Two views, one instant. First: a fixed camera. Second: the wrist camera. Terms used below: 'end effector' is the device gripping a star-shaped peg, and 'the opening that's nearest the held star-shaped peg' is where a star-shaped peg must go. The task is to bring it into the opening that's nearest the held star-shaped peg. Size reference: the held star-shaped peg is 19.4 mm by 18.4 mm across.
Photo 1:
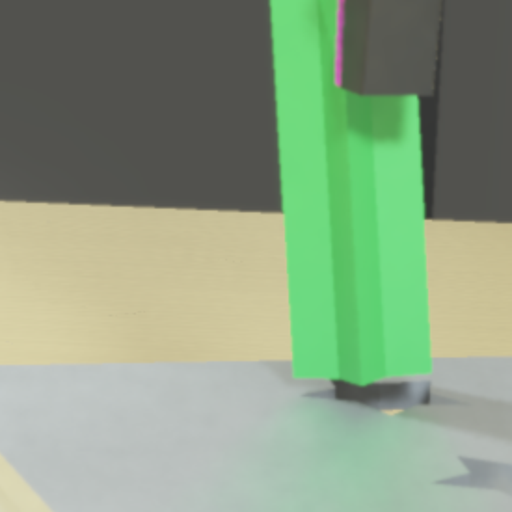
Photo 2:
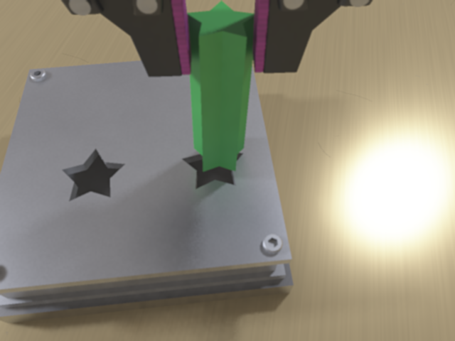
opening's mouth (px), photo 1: (384, 394)
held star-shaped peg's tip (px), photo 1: (362, 371)
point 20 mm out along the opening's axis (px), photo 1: (391, 255)
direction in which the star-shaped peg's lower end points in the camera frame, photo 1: [0.07, 0.99, 0.09]
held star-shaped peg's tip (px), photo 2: (219, 154)
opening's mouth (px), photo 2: (213, 164)
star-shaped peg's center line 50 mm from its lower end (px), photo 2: (221, 37)
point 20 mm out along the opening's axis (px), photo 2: (210, 131)
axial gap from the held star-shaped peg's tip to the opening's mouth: 2.8 mm
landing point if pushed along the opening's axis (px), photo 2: (219, 158)
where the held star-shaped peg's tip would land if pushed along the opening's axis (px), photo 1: (361, 390)

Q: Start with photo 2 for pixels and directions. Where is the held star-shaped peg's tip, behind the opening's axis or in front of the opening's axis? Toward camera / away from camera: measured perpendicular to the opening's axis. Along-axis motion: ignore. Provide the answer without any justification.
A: behind

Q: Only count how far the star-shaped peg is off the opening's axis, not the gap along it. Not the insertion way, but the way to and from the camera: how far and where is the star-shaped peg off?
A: 2.5 mm too far from the camera

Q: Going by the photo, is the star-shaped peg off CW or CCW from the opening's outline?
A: It's off 4° CW.

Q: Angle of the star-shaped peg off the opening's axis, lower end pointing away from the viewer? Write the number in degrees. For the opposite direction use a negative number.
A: -5

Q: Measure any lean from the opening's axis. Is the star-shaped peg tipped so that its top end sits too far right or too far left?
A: right

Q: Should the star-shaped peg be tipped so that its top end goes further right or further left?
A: left

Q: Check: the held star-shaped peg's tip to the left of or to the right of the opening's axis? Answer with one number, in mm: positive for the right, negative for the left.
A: 2.4

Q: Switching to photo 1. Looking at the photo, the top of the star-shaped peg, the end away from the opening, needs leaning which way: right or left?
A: right

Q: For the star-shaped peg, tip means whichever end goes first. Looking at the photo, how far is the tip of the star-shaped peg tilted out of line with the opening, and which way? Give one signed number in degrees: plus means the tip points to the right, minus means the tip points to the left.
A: 6°
